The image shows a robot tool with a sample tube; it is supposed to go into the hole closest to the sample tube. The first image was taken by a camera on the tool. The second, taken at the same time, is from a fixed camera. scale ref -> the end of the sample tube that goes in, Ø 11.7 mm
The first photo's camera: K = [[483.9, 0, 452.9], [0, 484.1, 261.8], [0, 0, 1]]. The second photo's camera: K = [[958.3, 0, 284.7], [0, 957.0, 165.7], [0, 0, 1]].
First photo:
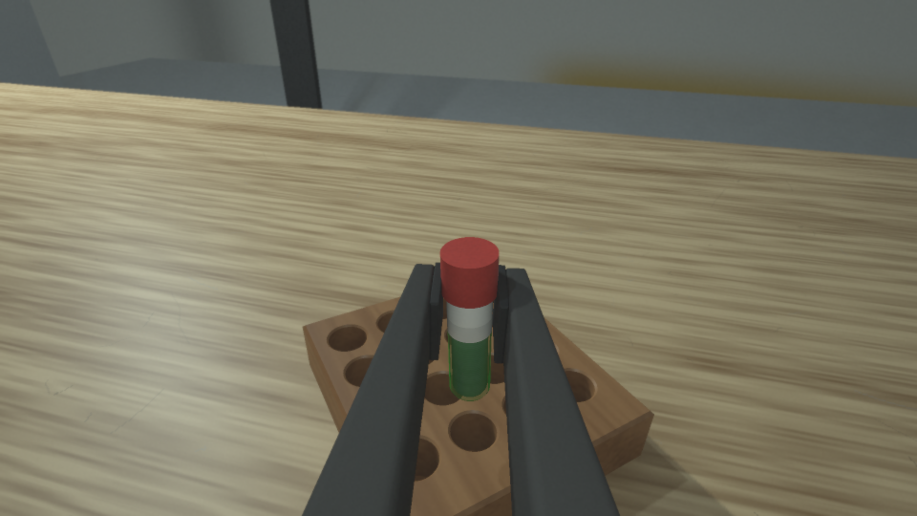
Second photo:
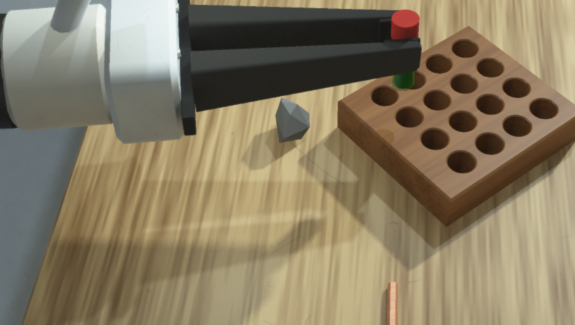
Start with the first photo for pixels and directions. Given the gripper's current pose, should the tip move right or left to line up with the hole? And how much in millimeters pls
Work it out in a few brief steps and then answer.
Tip at (469, 386), hole at (473, 430)
Gap along the axis ≈ 24.6 mm
Pushed straight in, it lands at (467, 442)
Its miss has a component of 5.5 px left
Scale that way ≈ 3.13 px/mm
Offset = 5.5 / 3.13 = 1.8 mm
So: 1.8 mm right
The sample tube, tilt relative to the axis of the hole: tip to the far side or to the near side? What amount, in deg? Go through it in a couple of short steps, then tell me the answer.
Tip at (469, 386)
30 mm back along its center line: (469, 305)
If it were straight, that would be at (473, 303)
The difference has a component of 2.1 px to the near side
At about 2.34 px/mm, that's 2.1 / 2.34 = 0.9 mm
Its back end leans asin(0.9 / 30) = 2° that way, so its tip points to the far side
So: 2° to the far side
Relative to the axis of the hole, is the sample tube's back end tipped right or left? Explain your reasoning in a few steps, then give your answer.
Tip at (469, 386)
30 mm back along its center line: (469, 305)
If it were straight, that would be at (473, 303)
The difference has a component of 3.5 px left
At about 3.91 px/mm, that's 3.5 / 3.91 = 0.9 mm
Its back end leans asin(0.9 / 30) = 2° that way, so its tip points right
So: left
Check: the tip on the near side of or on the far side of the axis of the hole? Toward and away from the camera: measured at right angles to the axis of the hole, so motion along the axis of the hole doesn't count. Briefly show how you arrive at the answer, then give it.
The first photo: tip at (469, 386), hole at (473, 430)
The second photo: tip at (402, 84), hole at (409, 116)
Let g be the gap along the axis, d the offset away from the first photo's camera, and s the offset to the right in the first photo
s ≈ -1.8 mm
In the first photo it looks 11.7 mm out along the axis: 0.63 g + 0.77 d + 0.01 s = 11.7
In the second photo it looks -5.2 mm across the axis (right is positive): 0.97 d + 0.23 s = -5.2
Solving: g = 24.6 mm, d = -4.9 mm
So: near side
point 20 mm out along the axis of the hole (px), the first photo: (475, 386)
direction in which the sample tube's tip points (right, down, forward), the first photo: [0.02, 0.84, 0.55]
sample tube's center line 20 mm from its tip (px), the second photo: (403, 56)
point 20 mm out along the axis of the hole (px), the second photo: (411, 91)
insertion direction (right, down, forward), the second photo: [0.03, 0.64, 0.77]
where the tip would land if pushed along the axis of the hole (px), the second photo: (399, 115)
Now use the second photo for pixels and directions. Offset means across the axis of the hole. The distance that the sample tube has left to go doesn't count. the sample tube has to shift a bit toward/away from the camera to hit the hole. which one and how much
toward, 0.7 mm
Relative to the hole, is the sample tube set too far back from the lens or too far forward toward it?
Too far back from the lens, 0.7 mm.
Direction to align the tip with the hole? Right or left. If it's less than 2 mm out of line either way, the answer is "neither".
right
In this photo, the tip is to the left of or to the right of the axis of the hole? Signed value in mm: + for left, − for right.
5.2
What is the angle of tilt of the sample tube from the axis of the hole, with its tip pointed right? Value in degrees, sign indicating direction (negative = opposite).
2
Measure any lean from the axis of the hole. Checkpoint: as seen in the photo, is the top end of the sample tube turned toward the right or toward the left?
left
